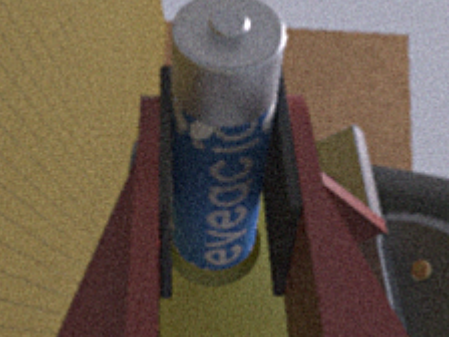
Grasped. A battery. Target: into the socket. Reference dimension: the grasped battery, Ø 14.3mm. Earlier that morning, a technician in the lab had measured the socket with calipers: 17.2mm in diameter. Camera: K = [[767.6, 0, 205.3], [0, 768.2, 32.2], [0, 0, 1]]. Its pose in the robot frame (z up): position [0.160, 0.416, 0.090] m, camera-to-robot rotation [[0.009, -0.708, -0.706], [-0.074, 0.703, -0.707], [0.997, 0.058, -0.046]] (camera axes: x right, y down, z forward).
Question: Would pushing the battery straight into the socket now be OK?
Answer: Yes. It's lined up and straight, so slide it straight in.
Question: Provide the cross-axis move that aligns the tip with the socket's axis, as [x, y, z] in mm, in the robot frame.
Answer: [0.0, -0.7, 0.0]
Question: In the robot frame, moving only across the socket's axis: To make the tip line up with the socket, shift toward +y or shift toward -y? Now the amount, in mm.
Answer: -y, 0.7 mm
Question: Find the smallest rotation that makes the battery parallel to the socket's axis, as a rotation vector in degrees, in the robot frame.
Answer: [0, 0, -1]
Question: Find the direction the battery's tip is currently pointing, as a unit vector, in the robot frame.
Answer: [-1.00, -0.02, -0.02]
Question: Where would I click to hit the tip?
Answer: (213, 232)
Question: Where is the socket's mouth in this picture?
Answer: (212, 241)
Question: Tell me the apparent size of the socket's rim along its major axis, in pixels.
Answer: 97 px
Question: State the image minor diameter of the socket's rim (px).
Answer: 87 px
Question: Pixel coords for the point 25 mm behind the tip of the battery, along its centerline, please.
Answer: (219, 146)
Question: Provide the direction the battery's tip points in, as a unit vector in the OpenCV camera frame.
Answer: [-0.03, 0.69, 0.72]
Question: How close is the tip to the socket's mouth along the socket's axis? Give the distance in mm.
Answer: 4.1 mm
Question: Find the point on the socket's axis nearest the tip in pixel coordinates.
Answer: (213, 228)
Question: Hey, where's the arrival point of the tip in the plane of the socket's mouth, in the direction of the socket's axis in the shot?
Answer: (212, 244)
